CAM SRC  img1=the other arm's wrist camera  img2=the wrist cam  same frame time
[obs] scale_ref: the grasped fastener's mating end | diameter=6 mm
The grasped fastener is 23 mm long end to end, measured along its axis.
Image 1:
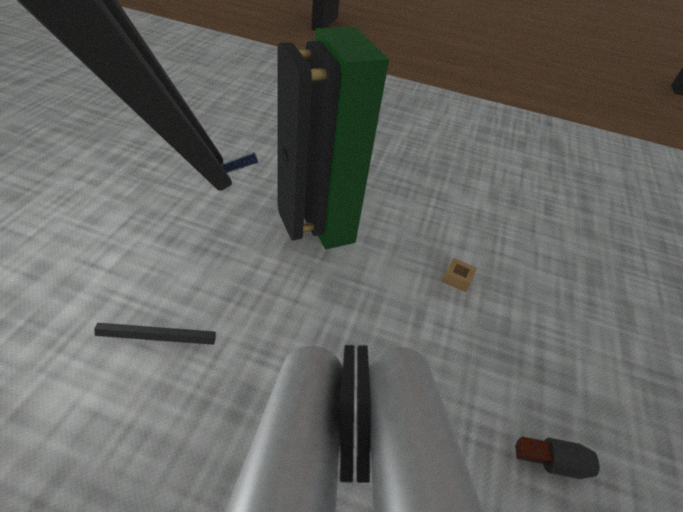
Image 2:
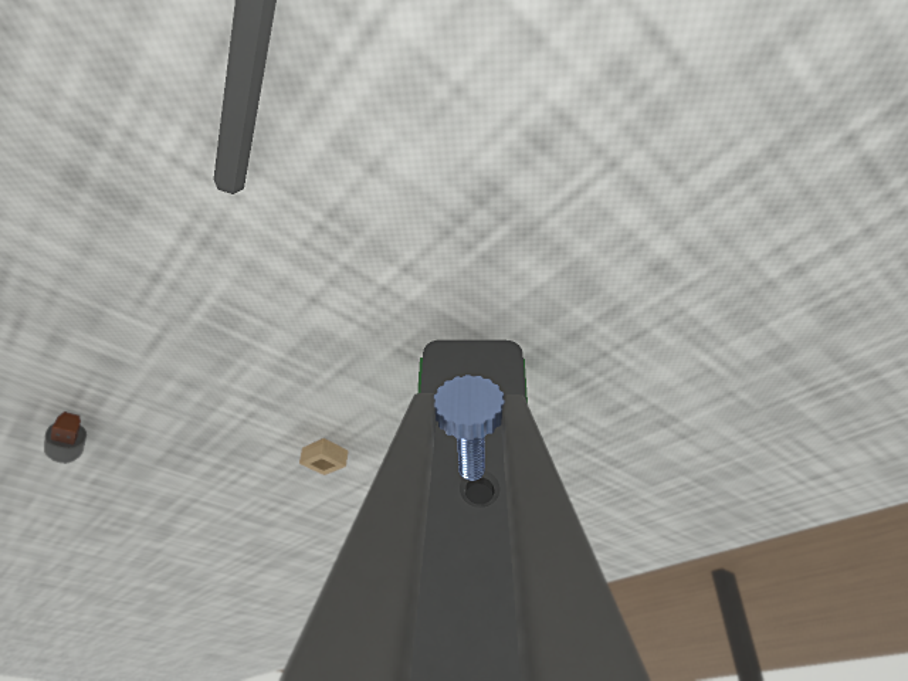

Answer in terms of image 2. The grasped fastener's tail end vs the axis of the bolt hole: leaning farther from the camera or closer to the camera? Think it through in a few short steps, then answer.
Tip at (472, 470)
20 mm back along its center line: (469, 409)
If it were straight, that would be at (473, 425)
The difference has a component of 16.9 px farther from the camera
At about 4.23 px/mm, that's 16.9 / 4.23 = 4.0 mm
Its tail end leans asin(4.0 / 20) = 12° that way, so its tip points closer to the camera
Answer: farther

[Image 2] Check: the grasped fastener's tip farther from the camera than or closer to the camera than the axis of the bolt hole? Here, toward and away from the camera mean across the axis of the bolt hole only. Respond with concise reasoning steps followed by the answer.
Image 2: tip at (472, 470), bolt hole at (479, 488)
Image 1: tip at (256, 157), bolt hole at (285, 155)
Let g be the gap along the axis, d the offset away from image 2's camera, and s the offset to the right in image 2
s ≈ -2.0 mm
In image 2 it looks 3.8 mm out along the axis: 0.42 g + 0.91 d + 0.01 s = 3.8
In image 1 it looks 14.0 mm out along the axis: 0.97 g + 0.16 d + 0.2 s = 14.0
Solving: g = 15.3 mm, d = -2.9 mm
Answer: closer

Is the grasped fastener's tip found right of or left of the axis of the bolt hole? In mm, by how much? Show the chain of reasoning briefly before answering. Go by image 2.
Tip at (472, 470), bolt hole at (479, 488)
Gap along the axis ≈ 15.4 mm
Pushed straight in, it lands at (471, 498)
Its miss has a component of 8.0 px left
Scale that way ≈ 4.0 px/mm
Offset = 8.0 / 4.0 = 2.0 mm
Answer: 2.0 mm left
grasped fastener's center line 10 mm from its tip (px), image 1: (236, 164)
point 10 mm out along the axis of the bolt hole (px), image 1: (266, 158)
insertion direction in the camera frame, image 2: [0.01, 0.63, 0.78]
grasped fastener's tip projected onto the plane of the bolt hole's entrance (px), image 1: (286, 153)

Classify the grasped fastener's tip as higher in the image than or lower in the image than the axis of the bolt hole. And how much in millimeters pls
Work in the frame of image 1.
1.0 mm higher
